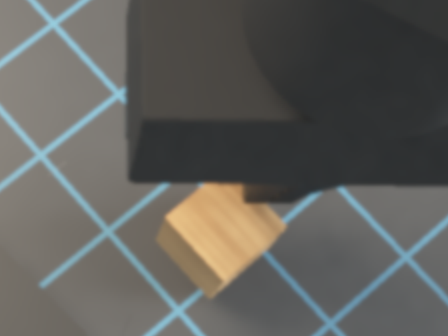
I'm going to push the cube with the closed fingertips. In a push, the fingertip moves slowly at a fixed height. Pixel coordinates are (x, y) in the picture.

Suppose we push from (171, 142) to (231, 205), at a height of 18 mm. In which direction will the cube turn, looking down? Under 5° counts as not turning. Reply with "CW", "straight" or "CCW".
CW
